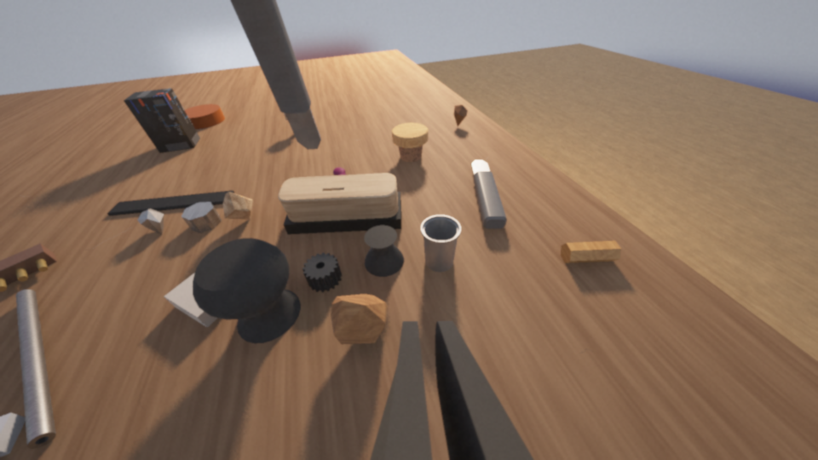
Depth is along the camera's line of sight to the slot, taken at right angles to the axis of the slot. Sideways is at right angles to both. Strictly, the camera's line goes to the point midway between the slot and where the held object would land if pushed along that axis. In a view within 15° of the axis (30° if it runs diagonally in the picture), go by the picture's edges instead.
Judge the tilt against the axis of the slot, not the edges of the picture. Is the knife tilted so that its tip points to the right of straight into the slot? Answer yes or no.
yes

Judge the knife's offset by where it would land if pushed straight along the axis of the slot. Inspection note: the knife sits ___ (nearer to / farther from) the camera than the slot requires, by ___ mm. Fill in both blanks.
Farther from, 6 mm

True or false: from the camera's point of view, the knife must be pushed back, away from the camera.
False

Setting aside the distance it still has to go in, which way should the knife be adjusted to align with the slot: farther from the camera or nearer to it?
Nearer

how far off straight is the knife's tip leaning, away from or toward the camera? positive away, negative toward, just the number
+6°

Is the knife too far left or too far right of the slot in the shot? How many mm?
Left, 5 mm

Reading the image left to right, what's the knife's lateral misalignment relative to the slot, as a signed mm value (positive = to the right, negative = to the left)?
-5 mm
